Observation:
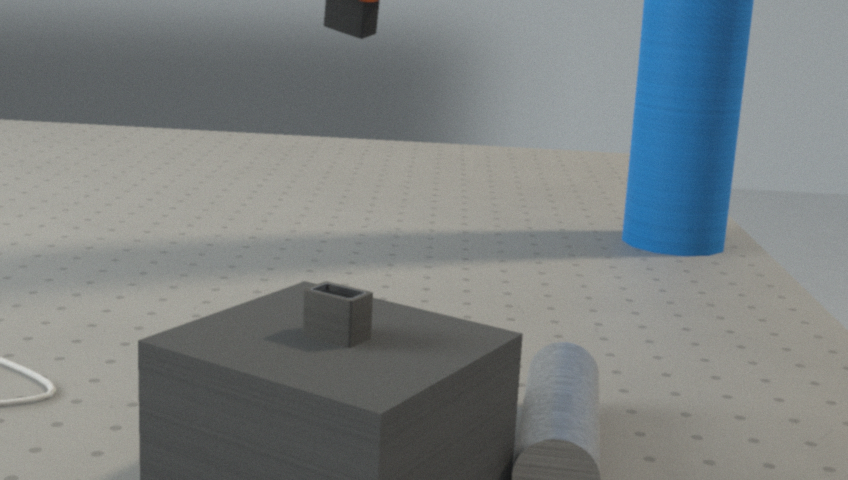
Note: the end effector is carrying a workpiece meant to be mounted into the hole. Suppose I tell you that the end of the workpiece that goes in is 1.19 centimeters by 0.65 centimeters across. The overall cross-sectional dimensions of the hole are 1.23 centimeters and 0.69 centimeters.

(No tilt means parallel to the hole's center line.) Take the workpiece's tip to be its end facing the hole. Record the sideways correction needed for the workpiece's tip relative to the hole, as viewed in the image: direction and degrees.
Right, 3°
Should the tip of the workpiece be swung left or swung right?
It should be swung right.
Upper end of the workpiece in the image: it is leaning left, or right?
right
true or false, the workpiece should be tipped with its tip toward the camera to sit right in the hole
true
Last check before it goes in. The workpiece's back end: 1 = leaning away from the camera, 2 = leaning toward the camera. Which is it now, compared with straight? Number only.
2
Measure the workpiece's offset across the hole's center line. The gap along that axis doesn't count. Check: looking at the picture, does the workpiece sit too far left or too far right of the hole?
Too far right
